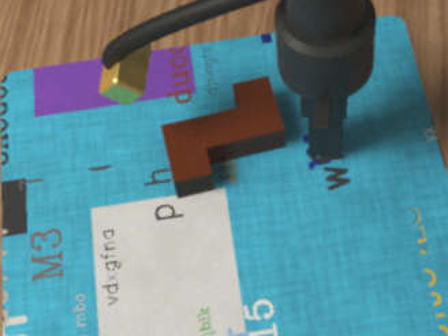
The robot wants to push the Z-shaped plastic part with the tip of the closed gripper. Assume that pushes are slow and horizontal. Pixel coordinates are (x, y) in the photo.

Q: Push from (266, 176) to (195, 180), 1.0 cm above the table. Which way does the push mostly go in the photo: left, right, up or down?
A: left

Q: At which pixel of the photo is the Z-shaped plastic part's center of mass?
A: (223, 136)

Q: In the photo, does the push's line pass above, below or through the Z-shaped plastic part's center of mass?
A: Below it

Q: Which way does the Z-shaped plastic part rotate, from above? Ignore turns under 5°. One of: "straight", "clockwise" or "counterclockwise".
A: clockwise
